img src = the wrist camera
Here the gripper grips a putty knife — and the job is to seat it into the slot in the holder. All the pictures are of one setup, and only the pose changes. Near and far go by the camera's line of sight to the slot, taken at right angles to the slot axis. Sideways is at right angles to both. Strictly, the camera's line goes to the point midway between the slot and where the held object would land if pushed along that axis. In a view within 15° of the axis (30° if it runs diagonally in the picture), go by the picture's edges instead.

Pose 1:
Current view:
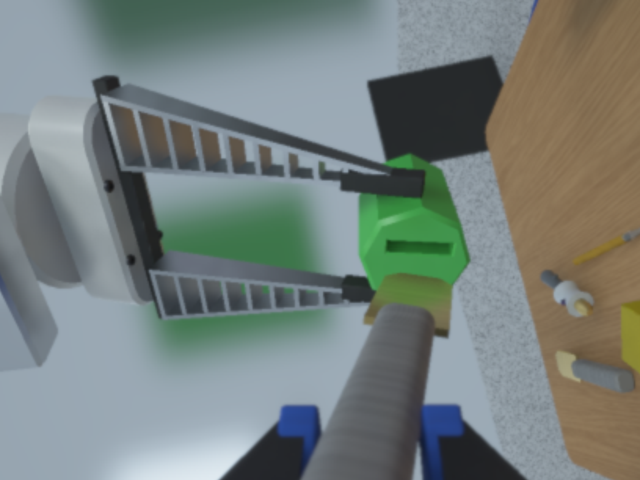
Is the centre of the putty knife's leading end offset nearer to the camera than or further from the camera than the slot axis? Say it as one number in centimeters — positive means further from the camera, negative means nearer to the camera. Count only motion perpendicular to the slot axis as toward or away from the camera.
-0.1
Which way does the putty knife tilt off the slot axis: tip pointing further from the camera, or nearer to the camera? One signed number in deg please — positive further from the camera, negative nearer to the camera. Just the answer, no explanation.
19
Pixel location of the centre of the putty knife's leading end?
[420, 277]
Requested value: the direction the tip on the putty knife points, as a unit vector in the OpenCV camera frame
[0.20, -0.32, 0.93]

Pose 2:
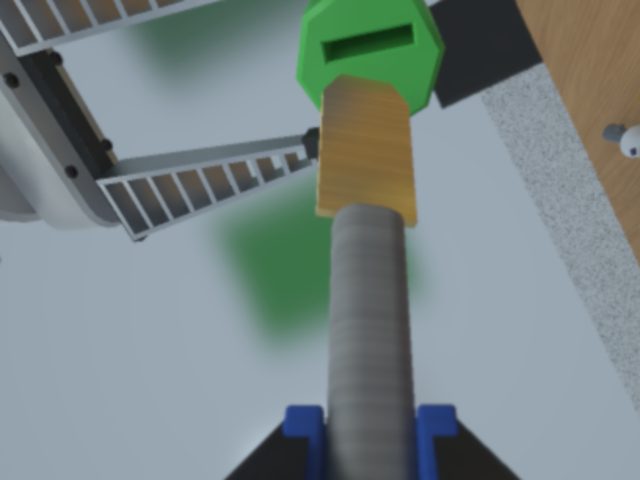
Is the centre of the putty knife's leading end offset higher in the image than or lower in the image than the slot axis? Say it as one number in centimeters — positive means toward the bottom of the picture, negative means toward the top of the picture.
0.5
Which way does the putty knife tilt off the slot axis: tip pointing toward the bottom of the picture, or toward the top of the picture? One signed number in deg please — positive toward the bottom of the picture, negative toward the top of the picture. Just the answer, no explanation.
-21
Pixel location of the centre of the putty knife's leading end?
[365, 80]
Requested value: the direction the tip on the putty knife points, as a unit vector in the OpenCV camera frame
[0.00, -0.87, 0.49]

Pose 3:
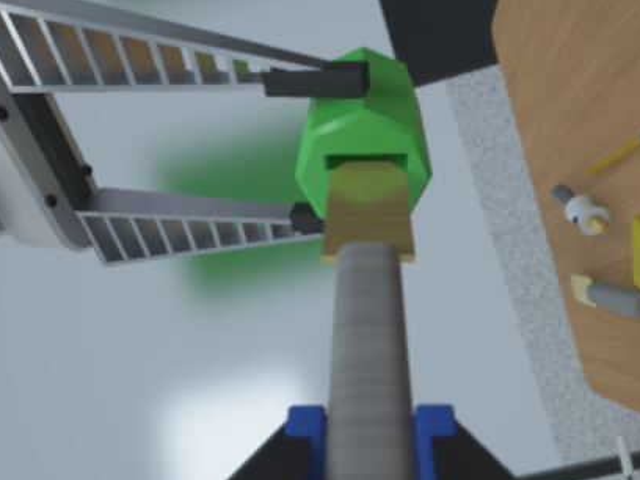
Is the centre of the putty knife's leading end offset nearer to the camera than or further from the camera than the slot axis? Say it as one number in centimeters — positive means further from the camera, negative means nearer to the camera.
0.0
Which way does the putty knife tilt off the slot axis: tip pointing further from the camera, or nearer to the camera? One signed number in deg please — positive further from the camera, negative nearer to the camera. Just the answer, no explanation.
0
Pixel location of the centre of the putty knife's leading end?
[367, 163]
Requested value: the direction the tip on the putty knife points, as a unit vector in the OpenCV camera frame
[0.01, -0.69, 0.72]

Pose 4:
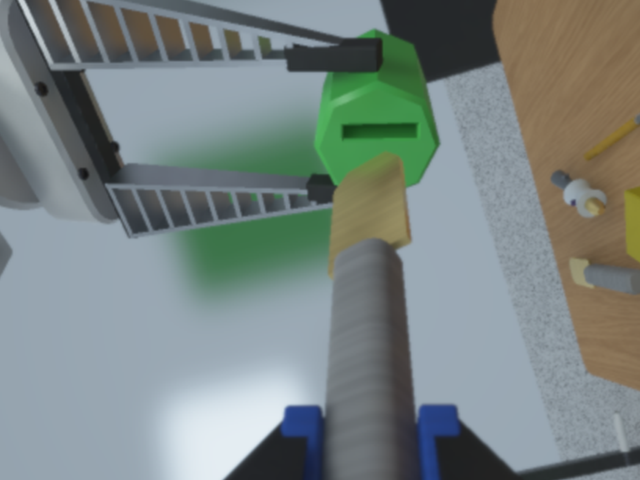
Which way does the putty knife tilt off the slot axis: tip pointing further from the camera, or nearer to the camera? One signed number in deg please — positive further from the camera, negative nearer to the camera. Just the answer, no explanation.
0
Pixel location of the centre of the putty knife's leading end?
[367, 163]
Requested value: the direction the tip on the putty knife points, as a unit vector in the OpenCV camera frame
[0.01, -0.69, 0.72]

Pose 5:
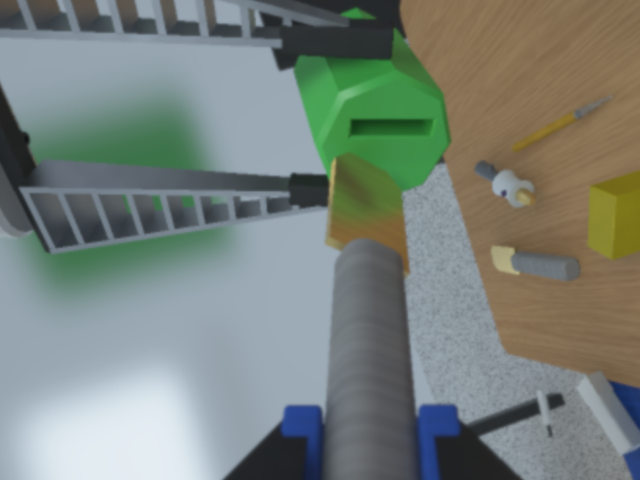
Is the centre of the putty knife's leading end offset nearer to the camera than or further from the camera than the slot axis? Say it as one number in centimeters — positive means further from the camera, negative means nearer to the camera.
0.5
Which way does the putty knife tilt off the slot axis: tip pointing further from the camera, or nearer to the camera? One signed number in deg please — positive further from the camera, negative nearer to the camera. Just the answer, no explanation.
7
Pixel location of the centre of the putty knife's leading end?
[367, 163]
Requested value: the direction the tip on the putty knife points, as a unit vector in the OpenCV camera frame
[0.01, -0.69, 0.72]

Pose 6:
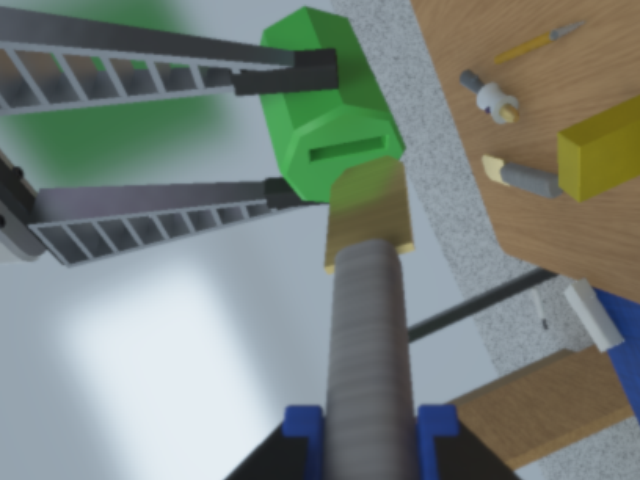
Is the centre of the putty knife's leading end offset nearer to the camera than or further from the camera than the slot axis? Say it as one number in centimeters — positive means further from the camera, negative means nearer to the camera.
-0.2
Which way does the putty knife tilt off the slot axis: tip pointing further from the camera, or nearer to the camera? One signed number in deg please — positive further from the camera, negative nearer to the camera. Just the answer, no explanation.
19
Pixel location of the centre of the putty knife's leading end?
[367, 163]
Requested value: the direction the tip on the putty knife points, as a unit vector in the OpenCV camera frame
[0.01, -0.69, 0.72]

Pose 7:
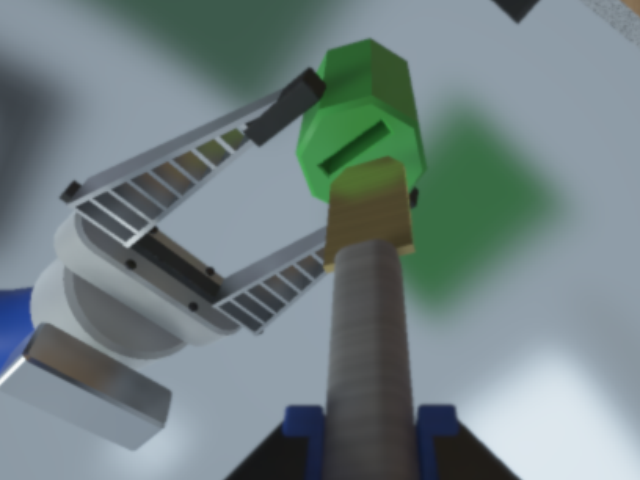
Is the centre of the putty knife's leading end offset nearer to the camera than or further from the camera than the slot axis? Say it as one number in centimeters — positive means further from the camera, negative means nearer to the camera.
0.0
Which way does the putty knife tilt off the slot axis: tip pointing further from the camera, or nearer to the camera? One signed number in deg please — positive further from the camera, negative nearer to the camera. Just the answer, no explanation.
0
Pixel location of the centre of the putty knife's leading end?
[367, 163]
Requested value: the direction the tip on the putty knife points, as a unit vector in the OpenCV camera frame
[0.01, -0.69, 0.72]

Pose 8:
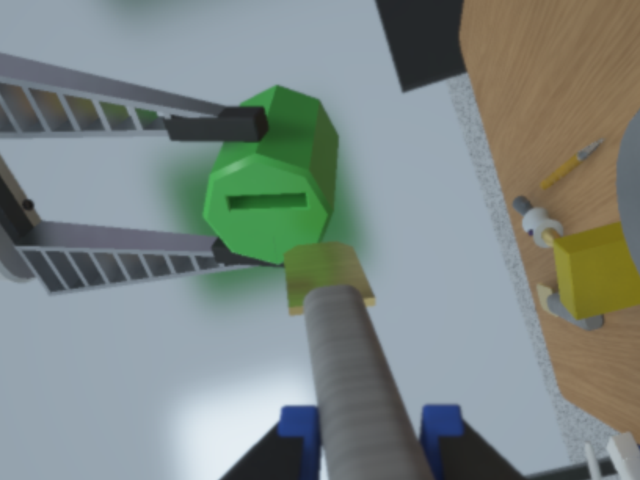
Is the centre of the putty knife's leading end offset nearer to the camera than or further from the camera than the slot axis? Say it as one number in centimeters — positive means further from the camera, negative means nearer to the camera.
1.0
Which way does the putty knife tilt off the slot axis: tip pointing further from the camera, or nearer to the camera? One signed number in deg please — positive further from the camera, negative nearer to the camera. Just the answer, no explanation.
19
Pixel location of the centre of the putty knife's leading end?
[316, 244]
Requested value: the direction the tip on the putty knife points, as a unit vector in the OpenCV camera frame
[-0.16, -0.44, 0.88]
